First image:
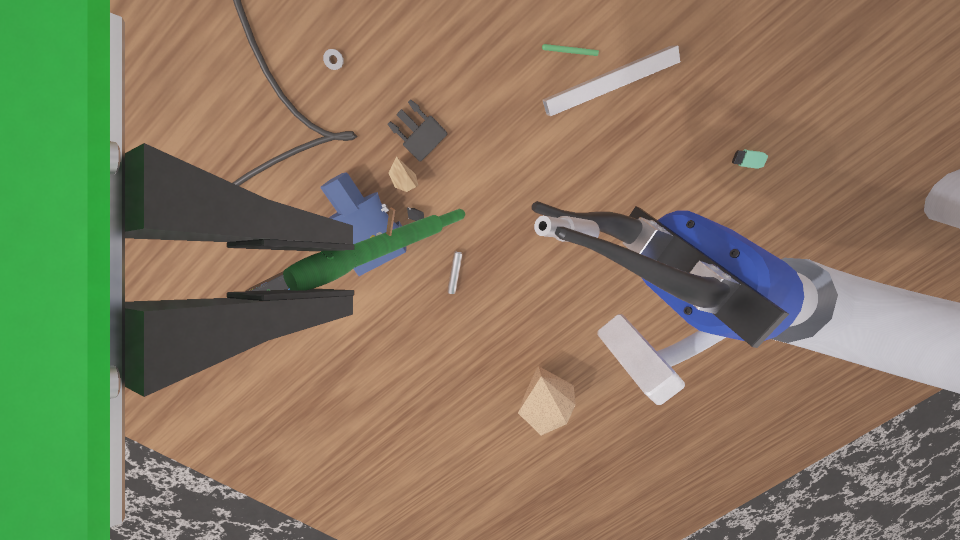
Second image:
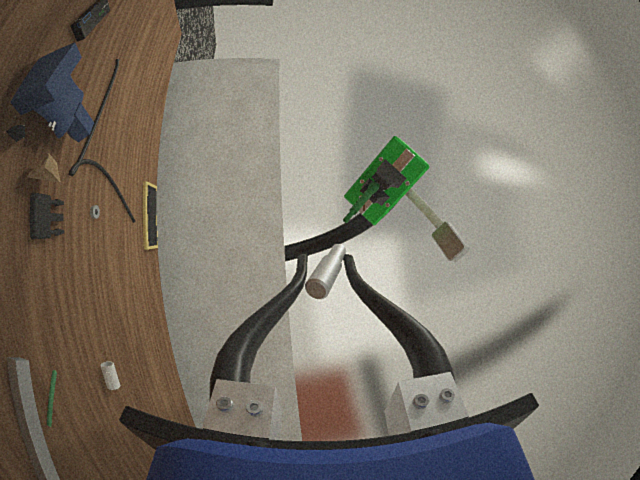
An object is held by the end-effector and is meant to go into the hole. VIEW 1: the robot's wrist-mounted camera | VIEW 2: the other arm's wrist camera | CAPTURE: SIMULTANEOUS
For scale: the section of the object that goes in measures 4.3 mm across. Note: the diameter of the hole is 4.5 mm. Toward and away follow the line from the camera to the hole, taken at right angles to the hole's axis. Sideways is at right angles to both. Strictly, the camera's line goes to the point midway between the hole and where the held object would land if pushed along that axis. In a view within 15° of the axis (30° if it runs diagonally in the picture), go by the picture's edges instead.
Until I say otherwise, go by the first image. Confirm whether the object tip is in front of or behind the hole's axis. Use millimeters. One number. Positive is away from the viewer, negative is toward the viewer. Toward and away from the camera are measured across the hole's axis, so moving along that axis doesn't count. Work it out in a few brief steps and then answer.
The first image: tip at (462, 213), hole at (542, 225)
The second image: tip at (344, 221), hole at (339, 250)
Let g be the gap along the axis, d the offset away from the first image's camera, and s the offset downward in the first image
s ≈ -0.7 mm
In the first image it looks 30.7 mm out along the axis: 0.58 g + 0.81 d = 30.7
In the second image it looks -7.1 mm across the axis (right is positive): -1.0 d + 0.04 s = -7.1
Solving: g = 43.1 mm, d = 7.1 mm
=> 7.1

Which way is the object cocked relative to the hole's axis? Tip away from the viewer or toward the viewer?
away

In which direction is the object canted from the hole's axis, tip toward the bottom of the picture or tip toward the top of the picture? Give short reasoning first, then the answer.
Tip at (462, 213)
50 mm back along its center line: (352, 256)
If it were straight, that would be at (339, 196)
The difference has a component of 57.3 px toward the bottom of the picture
At about 3.4 px/mm, that's 57.3 / 3.4 = 16.9 mm
Its rear end leans asin(16.9 / 50) = 20° that way, so its tip points toward the top of the picture
=> up

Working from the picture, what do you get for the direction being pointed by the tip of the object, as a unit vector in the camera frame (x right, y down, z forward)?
[0.62, -0.35, 0.71]

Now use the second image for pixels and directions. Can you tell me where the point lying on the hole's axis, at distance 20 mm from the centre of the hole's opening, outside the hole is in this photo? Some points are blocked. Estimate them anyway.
(346, 237)

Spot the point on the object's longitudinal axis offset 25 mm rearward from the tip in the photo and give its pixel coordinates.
(358, 205)

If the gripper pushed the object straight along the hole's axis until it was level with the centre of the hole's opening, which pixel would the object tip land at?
(328, 245)

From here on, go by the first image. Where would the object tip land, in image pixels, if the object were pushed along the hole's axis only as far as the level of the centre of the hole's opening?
(530, 222)
